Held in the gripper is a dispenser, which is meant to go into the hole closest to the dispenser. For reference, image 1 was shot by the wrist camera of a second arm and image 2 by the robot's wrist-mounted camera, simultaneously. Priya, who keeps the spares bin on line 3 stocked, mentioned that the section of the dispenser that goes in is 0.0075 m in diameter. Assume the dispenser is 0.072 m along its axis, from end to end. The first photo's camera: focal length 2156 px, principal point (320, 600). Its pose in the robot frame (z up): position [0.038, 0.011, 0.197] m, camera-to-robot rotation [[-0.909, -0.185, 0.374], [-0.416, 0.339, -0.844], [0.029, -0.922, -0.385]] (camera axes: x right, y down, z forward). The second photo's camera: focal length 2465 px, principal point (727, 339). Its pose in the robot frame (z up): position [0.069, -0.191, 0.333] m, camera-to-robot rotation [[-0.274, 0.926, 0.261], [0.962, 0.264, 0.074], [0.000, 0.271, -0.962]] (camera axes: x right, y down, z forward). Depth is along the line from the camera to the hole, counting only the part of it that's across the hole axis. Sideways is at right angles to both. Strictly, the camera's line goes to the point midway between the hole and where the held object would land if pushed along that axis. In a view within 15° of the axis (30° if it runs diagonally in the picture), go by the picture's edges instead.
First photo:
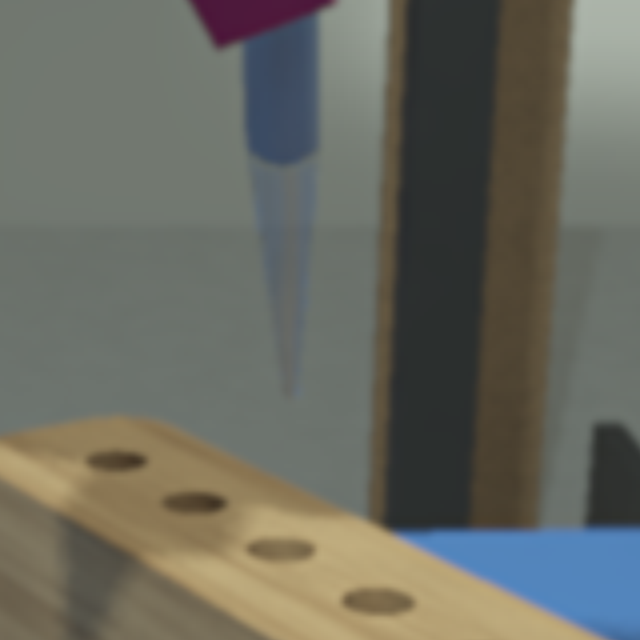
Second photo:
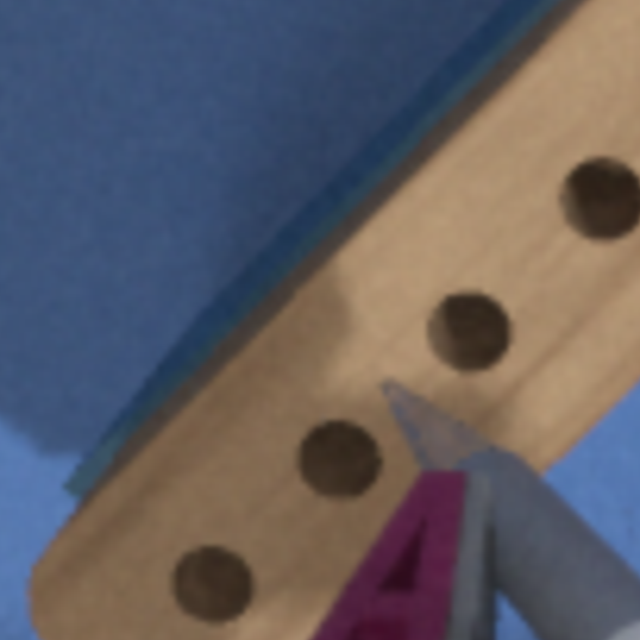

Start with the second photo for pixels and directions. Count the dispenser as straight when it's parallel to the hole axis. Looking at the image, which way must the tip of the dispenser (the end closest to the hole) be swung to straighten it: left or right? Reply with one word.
right

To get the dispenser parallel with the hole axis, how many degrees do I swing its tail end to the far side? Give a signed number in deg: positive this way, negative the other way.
9.3

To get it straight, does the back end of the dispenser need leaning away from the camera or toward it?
Away from the camera

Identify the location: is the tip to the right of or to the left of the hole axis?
left
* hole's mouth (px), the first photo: (281, 549)
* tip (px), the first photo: (290, 395)
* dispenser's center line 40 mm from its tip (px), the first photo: (281, 82)
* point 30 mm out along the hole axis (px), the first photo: (287, 293)
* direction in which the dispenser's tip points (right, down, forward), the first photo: [0.01, 0.73, 0.69]
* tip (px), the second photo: (388, 386)
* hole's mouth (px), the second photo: (469, 332)
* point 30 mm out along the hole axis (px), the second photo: (432, 429)
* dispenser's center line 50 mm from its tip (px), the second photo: (554, 570)
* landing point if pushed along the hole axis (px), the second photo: (412, 334)
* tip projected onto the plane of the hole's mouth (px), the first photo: (286, 533)
